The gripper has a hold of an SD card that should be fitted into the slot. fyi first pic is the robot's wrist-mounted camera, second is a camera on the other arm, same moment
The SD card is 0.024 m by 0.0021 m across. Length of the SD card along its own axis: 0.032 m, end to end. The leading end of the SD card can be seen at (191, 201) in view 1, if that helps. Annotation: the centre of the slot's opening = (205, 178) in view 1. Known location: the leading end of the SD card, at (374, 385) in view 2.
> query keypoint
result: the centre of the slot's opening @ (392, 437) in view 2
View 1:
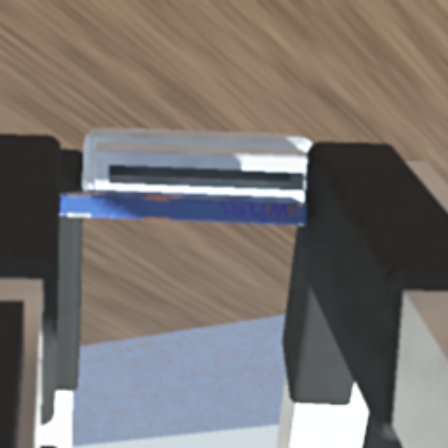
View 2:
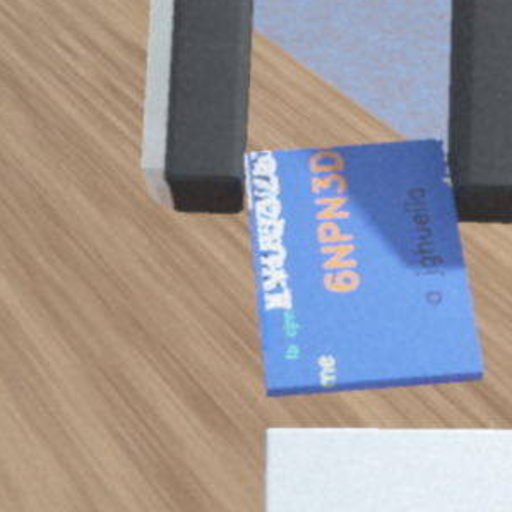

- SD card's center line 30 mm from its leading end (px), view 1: (181, 209)
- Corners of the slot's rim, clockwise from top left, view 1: (108, 164), (304, 172), (303, 191), (108, 183)
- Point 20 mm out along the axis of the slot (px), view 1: (219, 194)
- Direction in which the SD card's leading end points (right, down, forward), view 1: [0.18, 0.08, 0.98]
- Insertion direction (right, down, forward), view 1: [0.09, 0.00, 1.00]
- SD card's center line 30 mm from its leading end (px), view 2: (344, 163)
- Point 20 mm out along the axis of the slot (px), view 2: (388, 275)
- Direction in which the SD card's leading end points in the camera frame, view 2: [0.07, 0.90, -0.42]
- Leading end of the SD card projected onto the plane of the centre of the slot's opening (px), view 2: (375, 430)
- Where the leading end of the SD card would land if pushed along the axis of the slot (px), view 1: (188, 196)
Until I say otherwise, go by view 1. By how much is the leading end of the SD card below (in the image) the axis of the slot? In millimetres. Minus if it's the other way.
2.4
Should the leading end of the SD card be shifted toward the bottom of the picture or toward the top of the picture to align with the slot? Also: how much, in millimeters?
Up, 2.4 mm
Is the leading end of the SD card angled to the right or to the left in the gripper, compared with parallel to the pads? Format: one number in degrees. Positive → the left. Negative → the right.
-7
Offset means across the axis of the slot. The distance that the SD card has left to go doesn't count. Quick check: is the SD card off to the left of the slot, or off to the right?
It's off to the left.
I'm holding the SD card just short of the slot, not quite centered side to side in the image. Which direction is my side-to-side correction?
Rightward.
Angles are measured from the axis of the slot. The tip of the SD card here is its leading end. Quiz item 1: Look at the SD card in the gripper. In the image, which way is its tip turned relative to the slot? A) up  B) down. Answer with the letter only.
B
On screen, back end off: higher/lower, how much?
Higher, 5°
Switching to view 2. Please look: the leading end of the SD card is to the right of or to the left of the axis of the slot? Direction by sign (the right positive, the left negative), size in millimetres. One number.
-1.9
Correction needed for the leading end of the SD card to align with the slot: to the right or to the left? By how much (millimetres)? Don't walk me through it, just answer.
Right, 1.9 mm
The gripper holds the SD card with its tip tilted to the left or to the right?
The tip is tilted to the right.
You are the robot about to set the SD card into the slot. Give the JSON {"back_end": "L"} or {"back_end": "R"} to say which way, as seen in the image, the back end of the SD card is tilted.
{"back_end": "L"}
